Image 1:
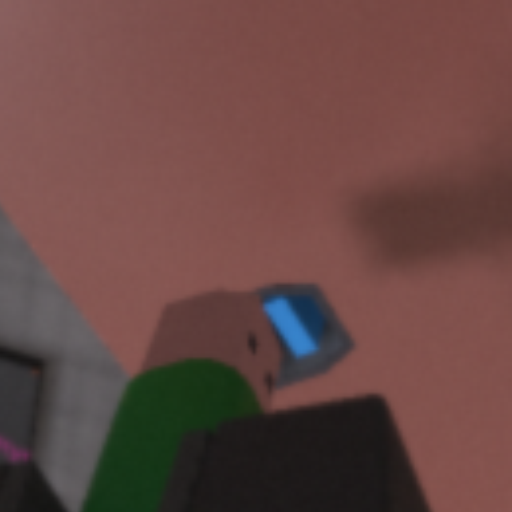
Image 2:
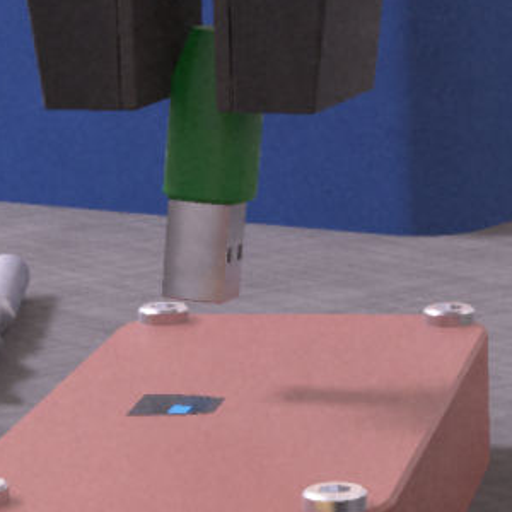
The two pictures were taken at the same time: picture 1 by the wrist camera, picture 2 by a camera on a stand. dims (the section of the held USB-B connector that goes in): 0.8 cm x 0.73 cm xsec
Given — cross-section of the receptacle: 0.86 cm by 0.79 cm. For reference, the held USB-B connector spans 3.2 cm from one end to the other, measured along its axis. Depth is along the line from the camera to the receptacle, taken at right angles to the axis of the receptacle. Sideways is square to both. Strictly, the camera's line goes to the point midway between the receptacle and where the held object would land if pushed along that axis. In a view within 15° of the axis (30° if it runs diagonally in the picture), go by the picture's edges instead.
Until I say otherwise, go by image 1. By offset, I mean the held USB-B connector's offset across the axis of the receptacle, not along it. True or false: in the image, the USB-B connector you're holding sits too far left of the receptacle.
True

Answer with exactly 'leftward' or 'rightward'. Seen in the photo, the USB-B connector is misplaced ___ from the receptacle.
leftward

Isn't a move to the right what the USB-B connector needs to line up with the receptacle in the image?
Yes

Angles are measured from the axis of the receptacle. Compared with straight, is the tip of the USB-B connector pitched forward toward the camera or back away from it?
The tip is pitched back away from the camera.

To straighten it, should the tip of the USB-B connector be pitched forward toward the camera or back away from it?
The tip should be pitched forward toward the camera.

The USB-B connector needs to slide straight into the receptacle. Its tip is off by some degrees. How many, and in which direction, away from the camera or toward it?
6 degrees, away from the camera.

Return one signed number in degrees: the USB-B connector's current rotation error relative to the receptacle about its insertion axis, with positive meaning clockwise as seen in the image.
10

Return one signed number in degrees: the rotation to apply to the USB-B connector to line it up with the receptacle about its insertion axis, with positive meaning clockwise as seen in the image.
-10

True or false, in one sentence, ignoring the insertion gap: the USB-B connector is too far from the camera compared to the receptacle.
False, it is not too far from the camera.
